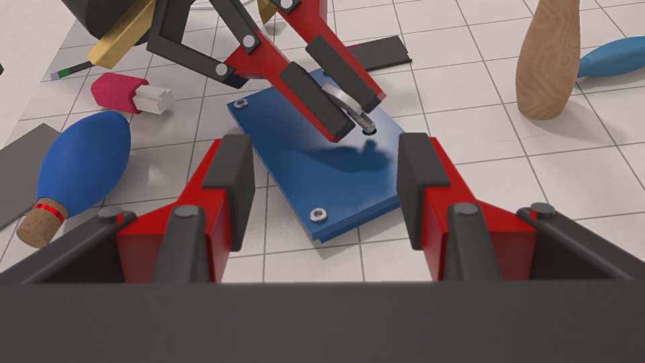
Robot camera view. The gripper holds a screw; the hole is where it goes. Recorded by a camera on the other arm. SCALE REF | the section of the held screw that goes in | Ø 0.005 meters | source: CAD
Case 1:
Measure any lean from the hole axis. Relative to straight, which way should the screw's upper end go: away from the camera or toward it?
Its upper end should go away from the camera.
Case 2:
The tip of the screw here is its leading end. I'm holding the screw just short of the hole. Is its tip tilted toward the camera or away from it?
Away from the camera.
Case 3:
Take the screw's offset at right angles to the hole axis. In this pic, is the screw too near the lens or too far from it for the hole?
Too near
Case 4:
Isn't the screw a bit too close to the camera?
Yes
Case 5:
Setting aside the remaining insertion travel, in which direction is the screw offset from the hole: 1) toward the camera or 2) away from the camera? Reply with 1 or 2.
1
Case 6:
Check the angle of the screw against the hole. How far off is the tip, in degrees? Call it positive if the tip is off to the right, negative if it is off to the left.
+29°
